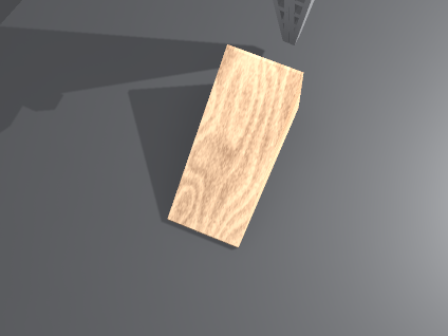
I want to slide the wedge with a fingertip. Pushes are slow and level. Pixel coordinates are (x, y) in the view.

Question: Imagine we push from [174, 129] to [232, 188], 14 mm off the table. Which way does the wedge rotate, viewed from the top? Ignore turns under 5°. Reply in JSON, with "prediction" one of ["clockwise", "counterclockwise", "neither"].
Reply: {"prediction": "counterclockwise"}
